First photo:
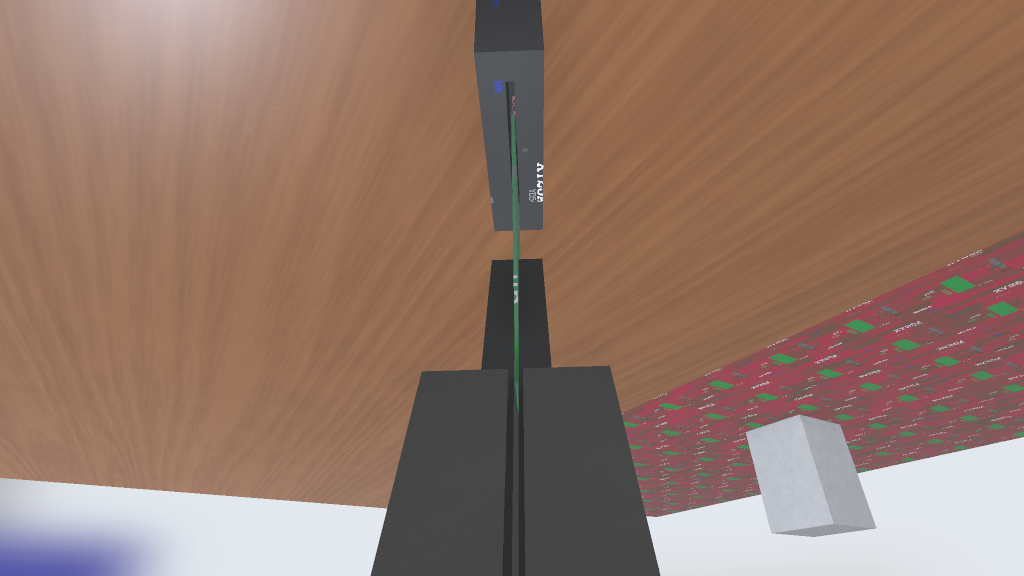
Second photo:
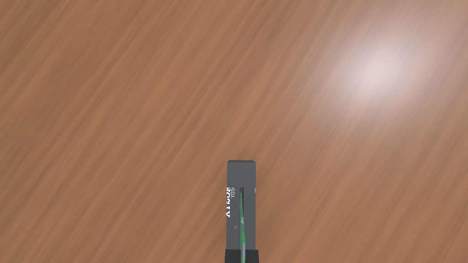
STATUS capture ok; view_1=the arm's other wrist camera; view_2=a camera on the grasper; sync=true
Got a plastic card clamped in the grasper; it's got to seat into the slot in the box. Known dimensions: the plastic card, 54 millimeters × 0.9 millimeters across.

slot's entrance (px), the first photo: [513, 149]
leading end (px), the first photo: [516, 177]
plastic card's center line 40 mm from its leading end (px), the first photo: [518, 273]
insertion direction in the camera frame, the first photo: [-0.02, -0.85, 0.53]
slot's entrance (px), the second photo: [241, 227]
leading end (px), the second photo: [240, 234]
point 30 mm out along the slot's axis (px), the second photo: [242, 243]
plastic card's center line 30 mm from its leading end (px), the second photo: [241, 254]
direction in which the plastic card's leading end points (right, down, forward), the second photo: [0.01, 0.07, 1.00]
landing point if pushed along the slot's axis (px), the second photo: [240, 227]
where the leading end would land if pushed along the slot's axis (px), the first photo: [515, 148]
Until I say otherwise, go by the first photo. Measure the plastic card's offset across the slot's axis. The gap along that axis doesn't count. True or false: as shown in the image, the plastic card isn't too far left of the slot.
True
